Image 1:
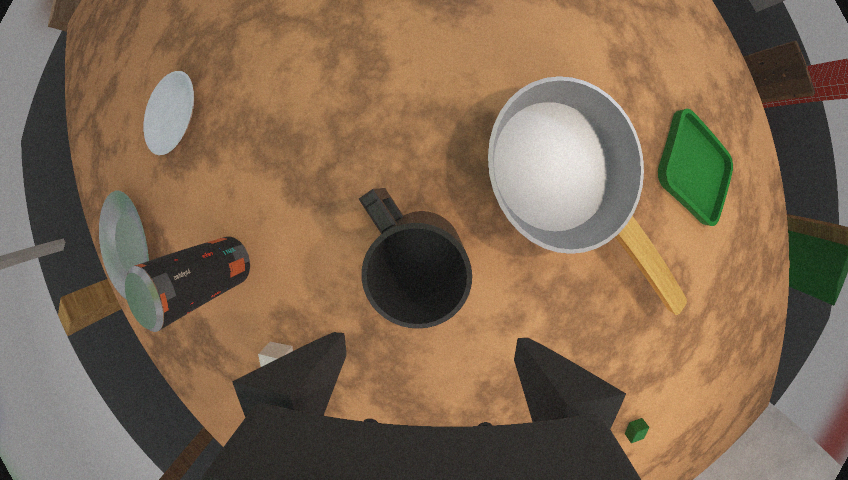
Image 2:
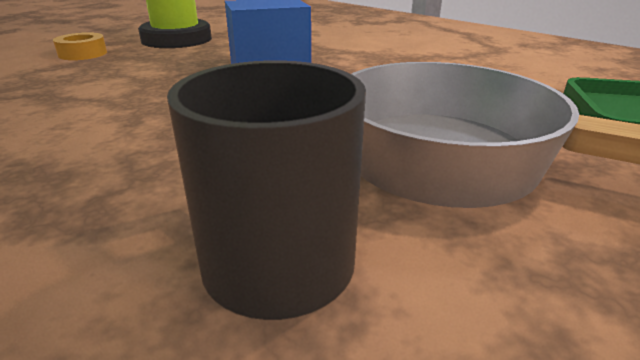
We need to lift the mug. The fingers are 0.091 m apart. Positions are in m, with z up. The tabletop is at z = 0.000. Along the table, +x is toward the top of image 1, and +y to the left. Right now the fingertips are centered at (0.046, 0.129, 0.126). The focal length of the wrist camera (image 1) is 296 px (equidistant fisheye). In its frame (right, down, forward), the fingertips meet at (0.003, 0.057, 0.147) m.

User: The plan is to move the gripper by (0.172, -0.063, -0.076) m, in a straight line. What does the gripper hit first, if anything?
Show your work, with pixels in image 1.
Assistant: Path of the gripper's tip: (430, 349) to (516, 70)
Height above the table: 0.126 m to 0.049 m
Nothing is in the way.
Answer: Nothing

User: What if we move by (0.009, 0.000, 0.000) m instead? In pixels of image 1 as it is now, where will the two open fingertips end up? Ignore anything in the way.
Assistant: (343, 329) and (517, 334)

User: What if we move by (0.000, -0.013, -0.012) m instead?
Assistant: (373, 334) and (532, 336)

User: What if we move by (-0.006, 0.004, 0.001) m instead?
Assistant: (339, 354) and (507, 360)

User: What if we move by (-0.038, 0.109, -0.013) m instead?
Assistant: (222, 361) and (331, 383)
